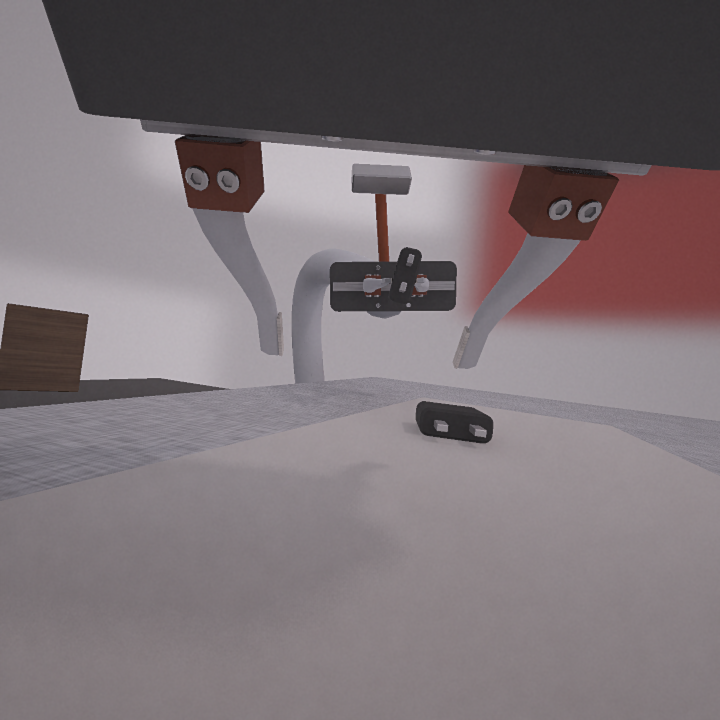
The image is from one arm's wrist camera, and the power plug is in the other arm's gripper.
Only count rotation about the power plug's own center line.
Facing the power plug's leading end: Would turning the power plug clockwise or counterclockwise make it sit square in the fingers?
counterclockwise
